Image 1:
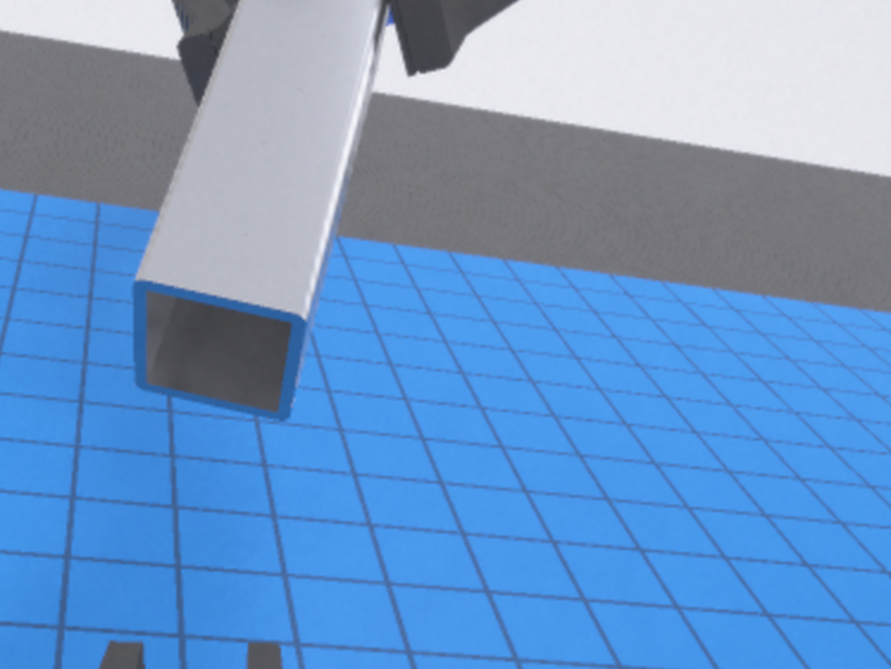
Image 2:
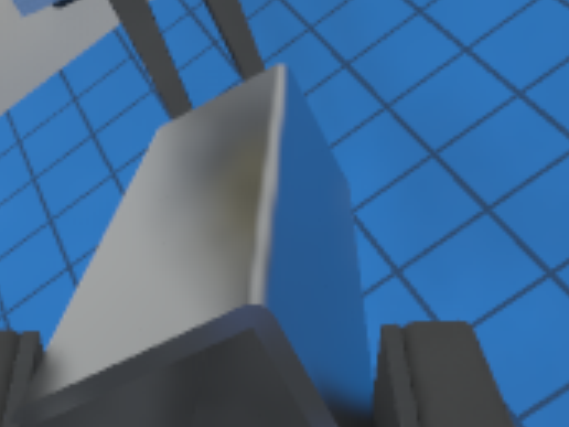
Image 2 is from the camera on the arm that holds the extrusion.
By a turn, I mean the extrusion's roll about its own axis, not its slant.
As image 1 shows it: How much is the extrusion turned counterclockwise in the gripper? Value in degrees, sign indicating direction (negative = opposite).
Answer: -27
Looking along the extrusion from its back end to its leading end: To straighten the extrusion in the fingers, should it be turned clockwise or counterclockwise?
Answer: clockwise
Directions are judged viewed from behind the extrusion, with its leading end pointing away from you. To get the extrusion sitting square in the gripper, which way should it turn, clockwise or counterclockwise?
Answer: clockwise
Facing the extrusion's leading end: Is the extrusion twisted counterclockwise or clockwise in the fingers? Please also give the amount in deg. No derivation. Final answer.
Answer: clockwise, 27°
